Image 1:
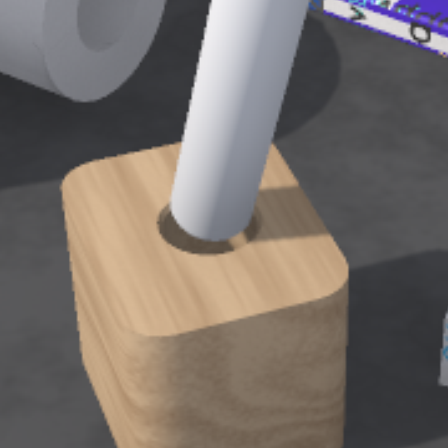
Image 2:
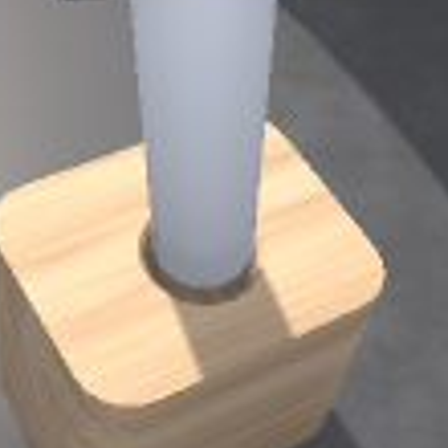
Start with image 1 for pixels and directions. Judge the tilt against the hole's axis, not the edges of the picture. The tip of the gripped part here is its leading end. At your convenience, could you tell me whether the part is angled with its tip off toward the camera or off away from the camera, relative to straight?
Away
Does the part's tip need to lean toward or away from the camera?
It needs to lean toward the camera.
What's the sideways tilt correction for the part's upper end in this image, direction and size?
Left, 11°
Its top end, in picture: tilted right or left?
right
